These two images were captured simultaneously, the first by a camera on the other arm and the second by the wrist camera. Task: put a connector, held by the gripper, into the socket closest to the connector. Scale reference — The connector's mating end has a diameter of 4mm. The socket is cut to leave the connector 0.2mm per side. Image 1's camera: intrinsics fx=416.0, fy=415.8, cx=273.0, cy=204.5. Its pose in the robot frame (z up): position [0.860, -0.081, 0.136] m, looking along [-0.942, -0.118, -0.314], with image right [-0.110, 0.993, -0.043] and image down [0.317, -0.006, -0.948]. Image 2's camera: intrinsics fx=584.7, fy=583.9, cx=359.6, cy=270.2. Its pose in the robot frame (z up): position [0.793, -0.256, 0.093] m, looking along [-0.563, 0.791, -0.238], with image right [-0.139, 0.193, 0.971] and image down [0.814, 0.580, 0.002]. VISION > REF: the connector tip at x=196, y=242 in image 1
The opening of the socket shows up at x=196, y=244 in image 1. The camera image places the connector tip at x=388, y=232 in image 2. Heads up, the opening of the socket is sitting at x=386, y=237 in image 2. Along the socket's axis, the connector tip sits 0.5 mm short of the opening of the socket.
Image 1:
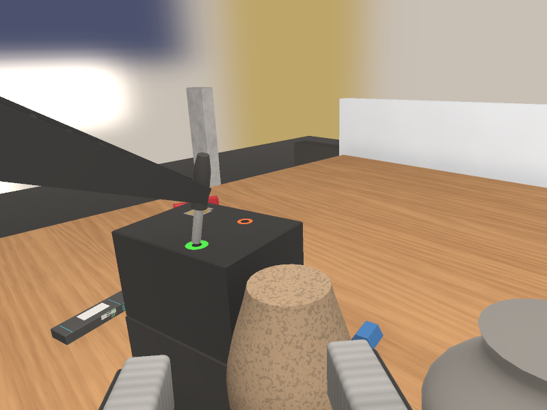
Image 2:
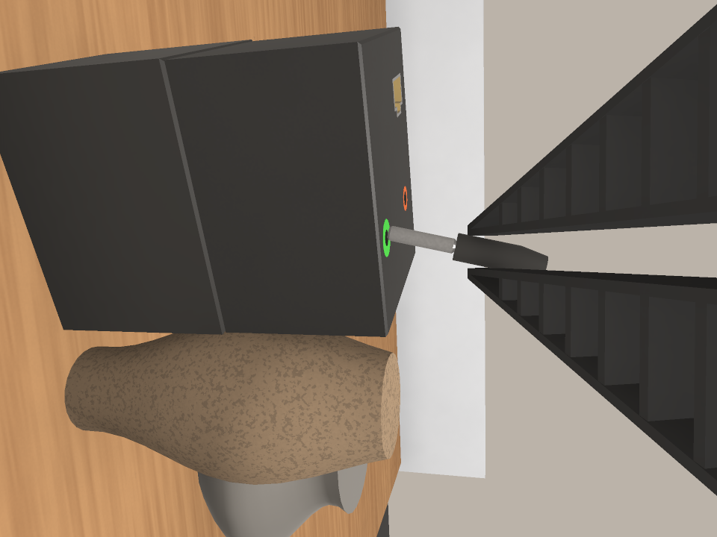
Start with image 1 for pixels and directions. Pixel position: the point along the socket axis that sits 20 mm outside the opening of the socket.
x=192, y=201
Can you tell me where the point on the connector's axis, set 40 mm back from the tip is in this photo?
x=203, y=157
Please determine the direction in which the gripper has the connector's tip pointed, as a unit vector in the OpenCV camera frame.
[-0.15, 0.89, 0.43]
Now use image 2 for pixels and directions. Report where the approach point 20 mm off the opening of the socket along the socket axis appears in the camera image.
x=462, y=237
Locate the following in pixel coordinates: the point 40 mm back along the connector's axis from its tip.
x=540, y=264
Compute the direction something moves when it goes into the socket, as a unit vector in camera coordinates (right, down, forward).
[-0.97, 0.00, 0.24]
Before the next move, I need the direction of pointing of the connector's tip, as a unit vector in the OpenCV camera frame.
[-0.97, -0.21, 0.13]
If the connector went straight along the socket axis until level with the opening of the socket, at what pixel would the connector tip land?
x=386, y=232
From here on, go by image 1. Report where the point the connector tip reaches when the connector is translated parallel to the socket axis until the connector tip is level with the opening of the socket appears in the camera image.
x=196, y=243
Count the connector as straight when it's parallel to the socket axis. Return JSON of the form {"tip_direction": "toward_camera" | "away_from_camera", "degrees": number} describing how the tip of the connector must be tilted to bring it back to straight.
{"tip_direction": "toward_camera", "degrees": 10}
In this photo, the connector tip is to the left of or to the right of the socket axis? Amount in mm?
left, 0.2 mm
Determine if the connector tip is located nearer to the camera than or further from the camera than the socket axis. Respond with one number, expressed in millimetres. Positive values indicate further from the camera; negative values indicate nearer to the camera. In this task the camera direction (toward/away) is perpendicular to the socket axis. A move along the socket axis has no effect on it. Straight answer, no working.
1.4
